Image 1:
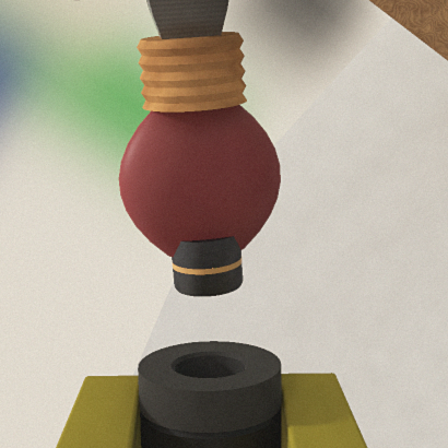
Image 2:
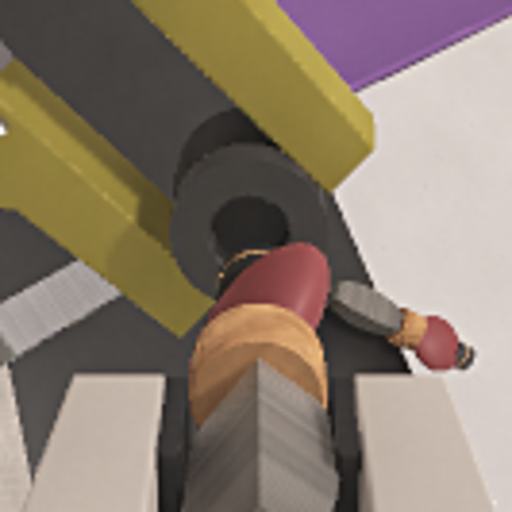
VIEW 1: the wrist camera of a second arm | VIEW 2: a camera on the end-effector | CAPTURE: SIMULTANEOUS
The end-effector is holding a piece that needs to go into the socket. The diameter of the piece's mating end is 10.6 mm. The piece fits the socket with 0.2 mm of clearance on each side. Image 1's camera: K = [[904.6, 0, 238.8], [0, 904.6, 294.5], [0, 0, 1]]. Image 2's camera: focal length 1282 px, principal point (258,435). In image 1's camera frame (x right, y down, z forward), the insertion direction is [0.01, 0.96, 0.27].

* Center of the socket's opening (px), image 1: (209,364)
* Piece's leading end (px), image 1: (208,285)
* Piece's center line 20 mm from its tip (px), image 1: (198,156)
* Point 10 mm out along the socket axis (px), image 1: (208,302)
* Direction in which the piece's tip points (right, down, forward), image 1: [0.06, 0.94, 0.34]
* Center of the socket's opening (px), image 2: (249,235)
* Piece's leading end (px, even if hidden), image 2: (257,280)
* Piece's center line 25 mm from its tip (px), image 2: (258,356)
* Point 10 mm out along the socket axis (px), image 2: (249,265)
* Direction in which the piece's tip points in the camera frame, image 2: [0.00, -0.46, 0.89]
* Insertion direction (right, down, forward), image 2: [-0.01, -0.53, 0.85]
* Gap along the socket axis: 12.3 mm
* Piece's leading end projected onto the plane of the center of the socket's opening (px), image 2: (256,243)
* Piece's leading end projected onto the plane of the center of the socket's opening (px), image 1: (210,360)

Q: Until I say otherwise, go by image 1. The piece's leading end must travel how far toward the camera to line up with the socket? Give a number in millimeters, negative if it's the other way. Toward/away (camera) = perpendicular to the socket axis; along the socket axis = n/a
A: 1.5

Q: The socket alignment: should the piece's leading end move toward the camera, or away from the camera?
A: Toward

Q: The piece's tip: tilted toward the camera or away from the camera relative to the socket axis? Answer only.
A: Away

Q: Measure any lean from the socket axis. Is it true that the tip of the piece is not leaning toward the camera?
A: Yes

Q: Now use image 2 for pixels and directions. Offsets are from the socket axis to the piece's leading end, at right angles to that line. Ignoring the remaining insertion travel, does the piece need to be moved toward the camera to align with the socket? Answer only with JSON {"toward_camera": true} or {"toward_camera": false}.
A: {"toward_camera": true}

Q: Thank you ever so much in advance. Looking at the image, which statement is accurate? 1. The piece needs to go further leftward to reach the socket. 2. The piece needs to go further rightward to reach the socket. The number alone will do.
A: 1

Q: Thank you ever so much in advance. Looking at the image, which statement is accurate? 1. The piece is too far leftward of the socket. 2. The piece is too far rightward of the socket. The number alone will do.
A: 2
